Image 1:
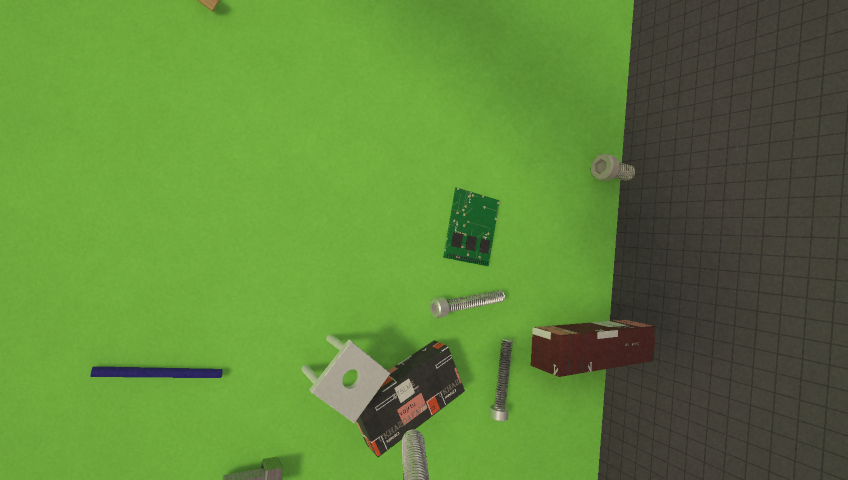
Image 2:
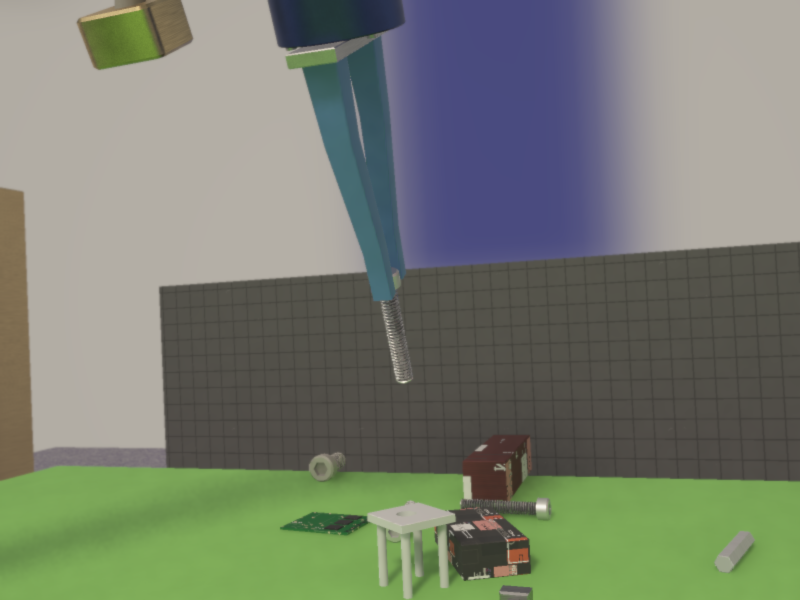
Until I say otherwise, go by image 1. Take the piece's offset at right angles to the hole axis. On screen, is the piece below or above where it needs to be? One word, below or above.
below

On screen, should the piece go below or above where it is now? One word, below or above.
above

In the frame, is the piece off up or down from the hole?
down

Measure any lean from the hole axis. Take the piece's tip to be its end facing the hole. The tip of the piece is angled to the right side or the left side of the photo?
It is angled to the right side.
